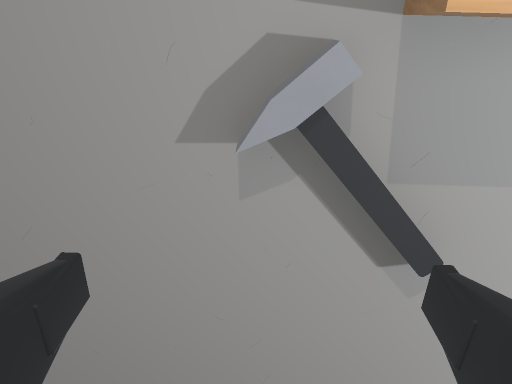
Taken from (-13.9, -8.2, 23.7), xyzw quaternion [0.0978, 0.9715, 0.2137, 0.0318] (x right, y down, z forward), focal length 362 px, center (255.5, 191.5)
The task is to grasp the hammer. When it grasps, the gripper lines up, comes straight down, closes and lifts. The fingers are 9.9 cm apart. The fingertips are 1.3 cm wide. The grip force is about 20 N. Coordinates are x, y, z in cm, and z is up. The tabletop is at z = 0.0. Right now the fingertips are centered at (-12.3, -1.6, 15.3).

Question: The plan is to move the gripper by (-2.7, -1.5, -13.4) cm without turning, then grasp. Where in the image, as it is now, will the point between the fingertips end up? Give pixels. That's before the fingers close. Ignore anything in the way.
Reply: (298, 110)

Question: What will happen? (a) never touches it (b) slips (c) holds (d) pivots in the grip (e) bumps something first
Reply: c

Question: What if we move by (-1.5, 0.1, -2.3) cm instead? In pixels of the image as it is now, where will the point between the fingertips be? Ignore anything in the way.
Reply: (300, 232)

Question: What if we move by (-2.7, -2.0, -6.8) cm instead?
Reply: (309, 134)

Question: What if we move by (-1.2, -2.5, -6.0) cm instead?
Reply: (273, 133)
